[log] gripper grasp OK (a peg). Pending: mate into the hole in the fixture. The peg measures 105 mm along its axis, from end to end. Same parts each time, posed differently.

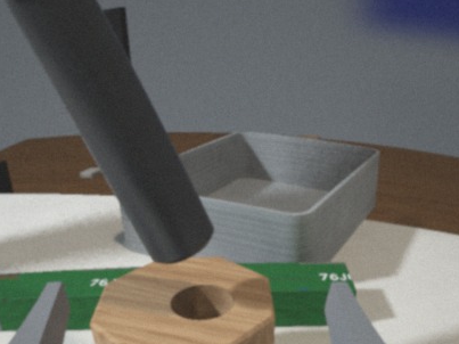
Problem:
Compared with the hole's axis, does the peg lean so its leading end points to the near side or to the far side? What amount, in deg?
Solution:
2° to the near side

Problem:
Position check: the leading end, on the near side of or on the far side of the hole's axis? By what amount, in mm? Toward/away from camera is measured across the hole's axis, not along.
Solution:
1.1 mm to the near side

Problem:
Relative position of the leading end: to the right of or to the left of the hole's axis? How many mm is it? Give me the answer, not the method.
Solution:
4.1 mm left

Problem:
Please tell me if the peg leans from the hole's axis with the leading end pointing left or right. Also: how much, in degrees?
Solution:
21° right
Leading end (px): (185, 247)
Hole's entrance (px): (202, 301)

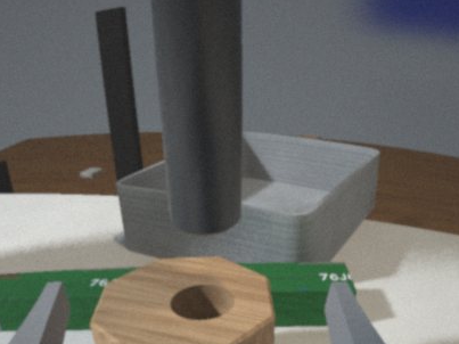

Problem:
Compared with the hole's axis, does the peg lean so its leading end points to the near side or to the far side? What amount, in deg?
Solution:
10° to the far side

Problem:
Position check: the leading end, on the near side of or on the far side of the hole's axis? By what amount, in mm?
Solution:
0.8 mm to the far side

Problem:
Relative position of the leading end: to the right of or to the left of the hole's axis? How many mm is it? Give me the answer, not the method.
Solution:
3.0 mm right

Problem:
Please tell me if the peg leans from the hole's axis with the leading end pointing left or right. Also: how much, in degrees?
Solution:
1° left
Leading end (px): (205, 219)
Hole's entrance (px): (202, 301)

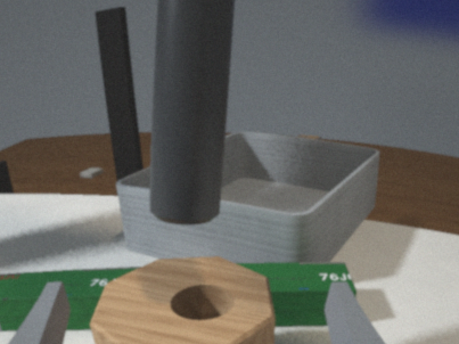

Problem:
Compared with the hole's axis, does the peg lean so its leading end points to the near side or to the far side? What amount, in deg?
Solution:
6° to the near side

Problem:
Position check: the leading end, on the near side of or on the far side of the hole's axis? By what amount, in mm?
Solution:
3.1 mm to the far side

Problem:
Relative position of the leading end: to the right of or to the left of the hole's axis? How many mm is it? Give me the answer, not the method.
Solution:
3.5 mm left

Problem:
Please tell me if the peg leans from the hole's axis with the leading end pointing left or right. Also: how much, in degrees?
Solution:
7° left
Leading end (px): (184, 216)
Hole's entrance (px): (202, 301)

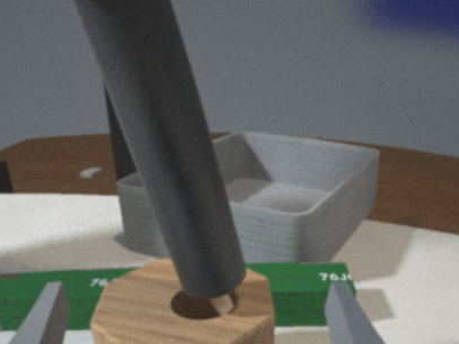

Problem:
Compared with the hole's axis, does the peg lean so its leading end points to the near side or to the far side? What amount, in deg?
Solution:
7° to the far side

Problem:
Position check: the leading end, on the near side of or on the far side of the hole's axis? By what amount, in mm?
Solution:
1.6 mm to the near side

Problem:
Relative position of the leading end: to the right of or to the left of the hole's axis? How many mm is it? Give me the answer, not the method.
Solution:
4.6 mm right

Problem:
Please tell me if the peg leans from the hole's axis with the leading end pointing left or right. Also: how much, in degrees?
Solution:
11° right
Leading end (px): (215, 281)
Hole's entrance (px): (202, 301)
